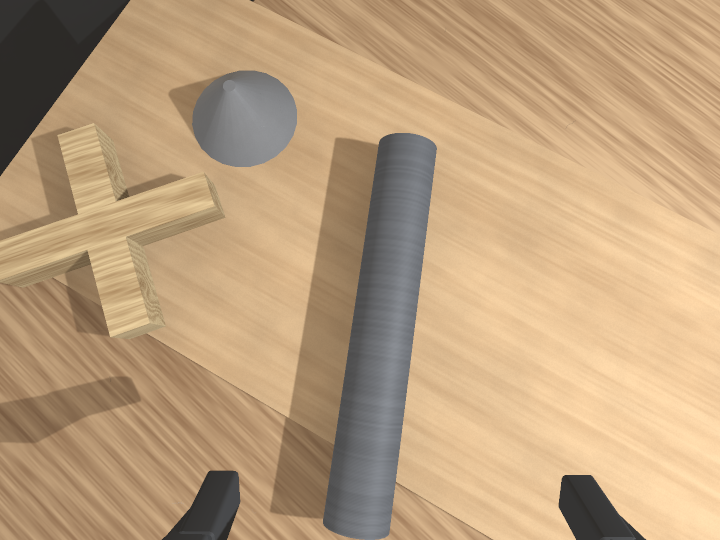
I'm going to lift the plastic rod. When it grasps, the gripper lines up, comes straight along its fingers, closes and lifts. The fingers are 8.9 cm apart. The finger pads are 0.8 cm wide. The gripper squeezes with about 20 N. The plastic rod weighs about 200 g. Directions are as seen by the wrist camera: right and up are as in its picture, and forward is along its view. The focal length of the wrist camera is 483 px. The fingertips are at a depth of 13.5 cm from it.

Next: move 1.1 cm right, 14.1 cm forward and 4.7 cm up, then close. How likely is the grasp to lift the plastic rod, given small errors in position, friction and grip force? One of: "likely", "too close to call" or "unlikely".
too close to call
